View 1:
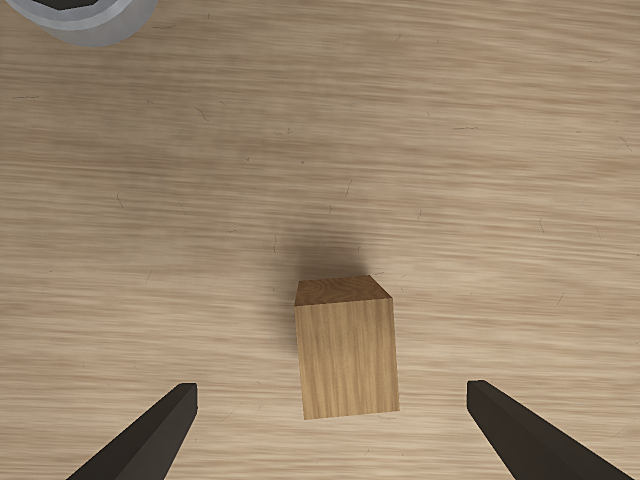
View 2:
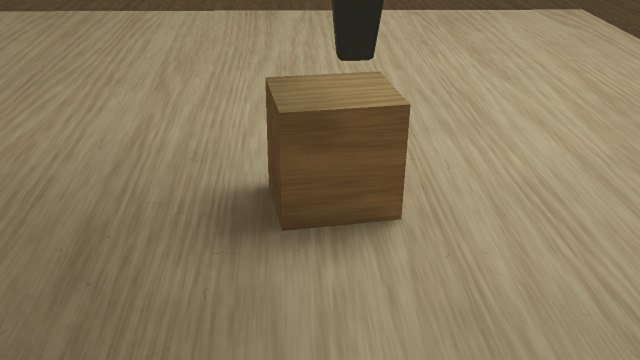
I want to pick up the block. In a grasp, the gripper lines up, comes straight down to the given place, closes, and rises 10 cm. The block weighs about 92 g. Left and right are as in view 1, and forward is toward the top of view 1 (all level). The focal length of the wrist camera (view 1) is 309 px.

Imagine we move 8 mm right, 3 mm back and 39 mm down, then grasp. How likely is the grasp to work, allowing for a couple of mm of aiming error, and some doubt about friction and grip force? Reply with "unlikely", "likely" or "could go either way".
likely

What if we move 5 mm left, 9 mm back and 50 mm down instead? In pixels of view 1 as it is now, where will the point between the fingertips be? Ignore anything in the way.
(316, 357)

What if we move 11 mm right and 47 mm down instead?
(348, 343)
